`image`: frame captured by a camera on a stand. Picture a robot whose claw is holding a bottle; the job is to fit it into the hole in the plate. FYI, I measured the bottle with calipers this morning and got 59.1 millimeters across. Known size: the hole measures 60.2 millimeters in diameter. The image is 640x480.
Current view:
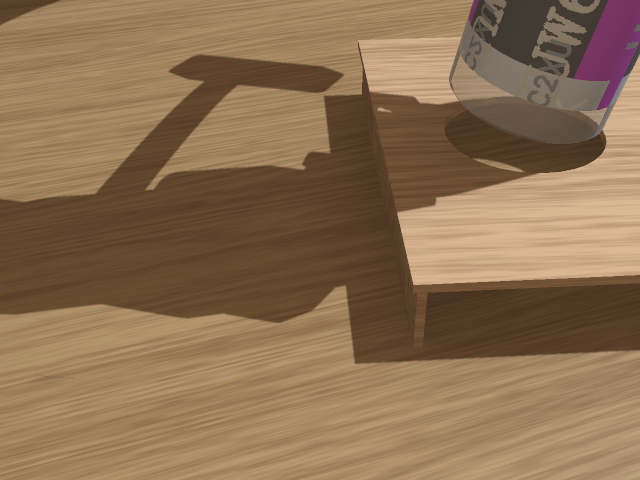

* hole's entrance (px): (523,131)
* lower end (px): (524,102)
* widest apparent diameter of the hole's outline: 162 px
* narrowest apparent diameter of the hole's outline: 74 px
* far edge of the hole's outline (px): (529,97)
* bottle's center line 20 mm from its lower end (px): (544,53)
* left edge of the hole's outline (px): (445,122)
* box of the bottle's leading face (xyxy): [452, 65, 596, 143]
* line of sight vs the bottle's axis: 65°
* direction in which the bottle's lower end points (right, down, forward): [-0.20, 0.75, 0.63]
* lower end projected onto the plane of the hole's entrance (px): (519,131)

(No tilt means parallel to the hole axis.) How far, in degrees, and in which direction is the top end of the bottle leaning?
12° to the right

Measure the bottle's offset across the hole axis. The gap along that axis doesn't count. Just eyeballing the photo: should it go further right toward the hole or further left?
It should go further right.

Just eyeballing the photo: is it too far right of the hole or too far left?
It's too far left.
